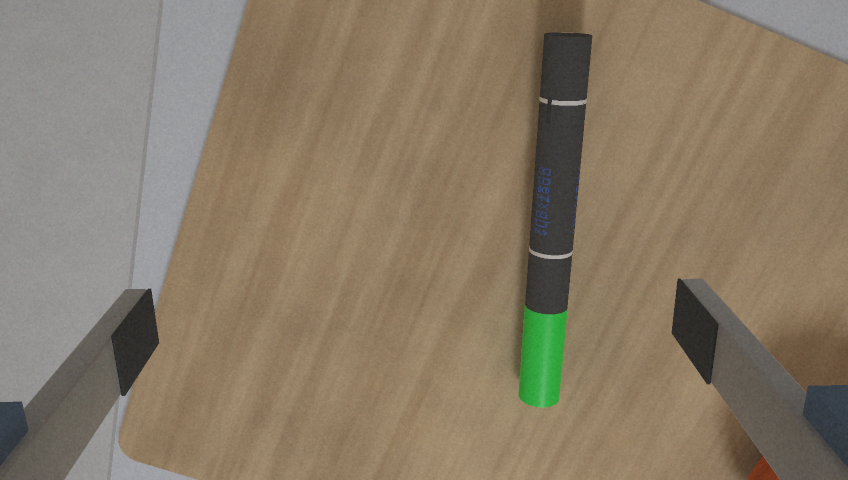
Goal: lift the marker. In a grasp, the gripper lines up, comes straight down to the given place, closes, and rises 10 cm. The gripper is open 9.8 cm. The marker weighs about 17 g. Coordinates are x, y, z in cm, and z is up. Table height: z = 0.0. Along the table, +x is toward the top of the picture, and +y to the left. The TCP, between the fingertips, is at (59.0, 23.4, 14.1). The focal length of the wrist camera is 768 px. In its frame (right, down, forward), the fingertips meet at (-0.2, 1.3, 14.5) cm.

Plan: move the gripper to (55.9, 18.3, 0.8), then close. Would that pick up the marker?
Yes

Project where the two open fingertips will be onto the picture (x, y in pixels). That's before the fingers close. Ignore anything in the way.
(416, 232) and (683, 228)
